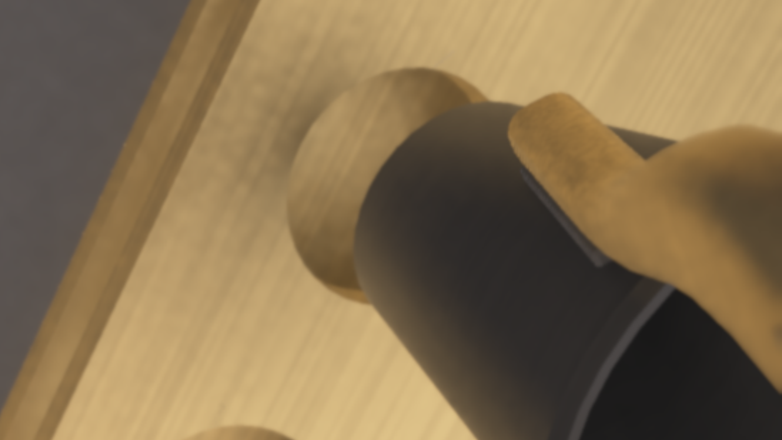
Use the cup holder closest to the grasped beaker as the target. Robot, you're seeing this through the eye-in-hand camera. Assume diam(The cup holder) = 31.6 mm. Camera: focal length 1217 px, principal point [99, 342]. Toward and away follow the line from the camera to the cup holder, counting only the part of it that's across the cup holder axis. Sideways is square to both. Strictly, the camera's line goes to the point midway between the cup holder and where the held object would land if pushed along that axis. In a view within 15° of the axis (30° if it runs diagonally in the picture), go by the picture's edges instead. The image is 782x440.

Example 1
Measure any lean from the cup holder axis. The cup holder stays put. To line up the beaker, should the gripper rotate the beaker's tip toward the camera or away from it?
Rotate the tip 9° away from the camera.
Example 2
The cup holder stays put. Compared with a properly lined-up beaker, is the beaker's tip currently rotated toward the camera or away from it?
The tip is rotated 9° toward the camera.
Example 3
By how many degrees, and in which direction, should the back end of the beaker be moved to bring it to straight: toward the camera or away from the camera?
9°, toward the camera
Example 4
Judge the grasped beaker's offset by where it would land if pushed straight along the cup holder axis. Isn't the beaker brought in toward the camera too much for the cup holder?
Yes
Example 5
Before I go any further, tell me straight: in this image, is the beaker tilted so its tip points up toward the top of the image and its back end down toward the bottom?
Yes
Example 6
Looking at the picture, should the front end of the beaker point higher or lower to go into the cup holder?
lower
